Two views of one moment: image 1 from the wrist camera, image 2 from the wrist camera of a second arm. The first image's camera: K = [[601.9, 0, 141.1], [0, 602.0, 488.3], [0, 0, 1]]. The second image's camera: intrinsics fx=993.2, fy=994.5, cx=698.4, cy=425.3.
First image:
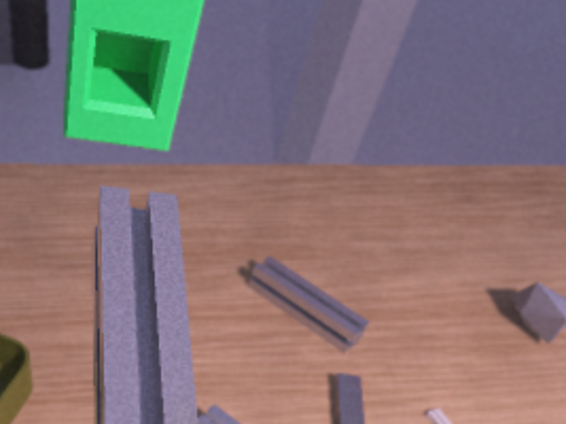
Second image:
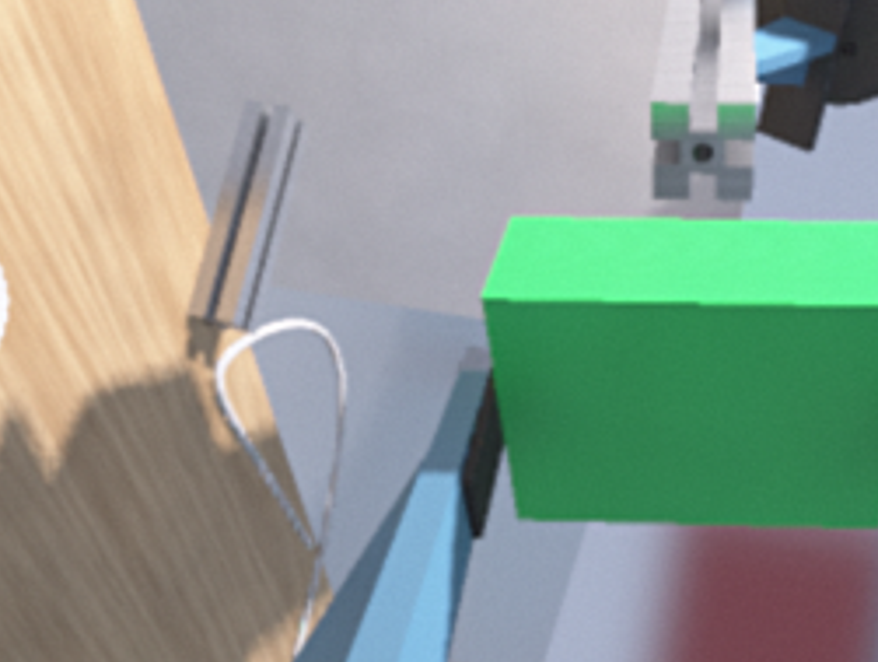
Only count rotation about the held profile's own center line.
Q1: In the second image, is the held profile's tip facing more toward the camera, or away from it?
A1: toward
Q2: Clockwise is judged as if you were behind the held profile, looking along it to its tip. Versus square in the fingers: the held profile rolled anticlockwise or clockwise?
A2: clockwise
